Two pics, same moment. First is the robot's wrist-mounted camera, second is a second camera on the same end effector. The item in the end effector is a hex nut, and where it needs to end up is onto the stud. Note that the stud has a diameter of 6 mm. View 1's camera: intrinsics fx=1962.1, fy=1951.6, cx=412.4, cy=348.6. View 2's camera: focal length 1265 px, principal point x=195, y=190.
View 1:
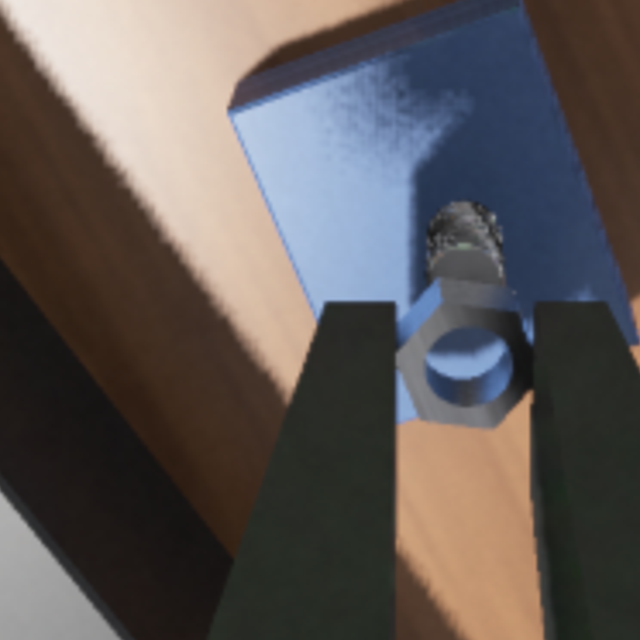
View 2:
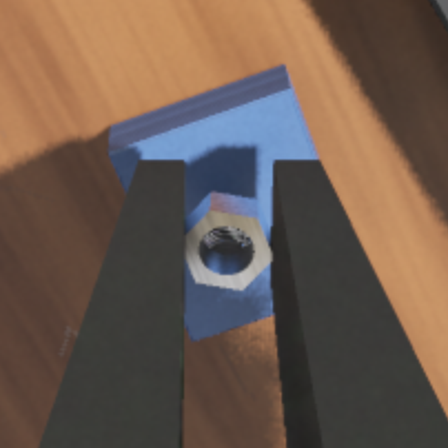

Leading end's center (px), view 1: x=463, y=339
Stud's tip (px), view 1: x=465, y=281
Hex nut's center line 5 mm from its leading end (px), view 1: x=468, y=366
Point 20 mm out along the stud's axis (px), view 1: x=468, y=394
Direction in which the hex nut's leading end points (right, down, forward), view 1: [-0.05, -0.40, 0.92]
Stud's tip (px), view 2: x=226, y=261
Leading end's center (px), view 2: x=227, y=230
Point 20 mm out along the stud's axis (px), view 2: x=233, y=353
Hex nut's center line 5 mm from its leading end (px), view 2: x=226, y=250
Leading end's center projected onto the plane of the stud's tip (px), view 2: x=227, y=228
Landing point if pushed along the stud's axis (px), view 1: x=463, y=336
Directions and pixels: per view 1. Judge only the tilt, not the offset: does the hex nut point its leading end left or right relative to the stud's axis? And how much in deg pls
4° left
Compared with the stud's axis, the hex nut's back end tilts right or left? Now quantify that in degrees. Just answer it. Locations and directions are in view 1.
4° right
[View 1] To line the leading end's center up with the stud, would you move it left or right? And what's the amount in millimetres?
0.3 mm right
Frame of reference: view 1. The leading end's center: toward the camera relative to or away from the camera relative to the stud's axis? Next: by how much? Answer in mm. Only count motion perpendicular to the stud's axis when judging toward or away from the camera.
4.5 mm away
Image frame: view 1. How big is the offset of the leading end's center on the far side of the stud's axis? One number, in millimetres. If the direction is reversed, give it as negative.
4.5
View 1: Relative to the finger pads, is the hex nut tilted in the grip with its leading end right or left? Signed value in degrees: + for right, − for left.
-3
